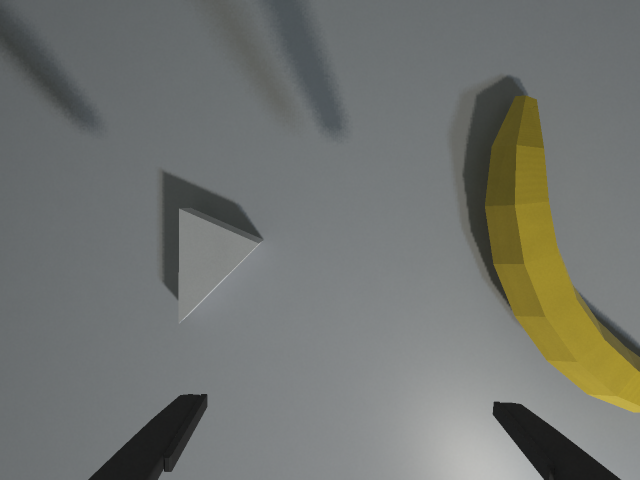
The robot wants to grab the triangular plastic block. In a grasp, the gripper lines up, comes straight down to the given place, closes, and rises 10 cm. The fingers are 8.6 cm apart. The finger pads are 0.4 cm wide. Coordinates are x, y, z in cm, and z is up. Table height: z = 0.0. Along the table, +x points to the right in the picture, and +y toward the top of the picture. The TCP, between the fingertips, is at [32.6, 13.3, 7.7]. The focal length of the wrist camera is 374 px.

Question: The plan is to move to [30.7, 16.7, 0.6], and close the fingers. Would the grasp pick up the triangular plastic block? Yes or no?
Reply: No
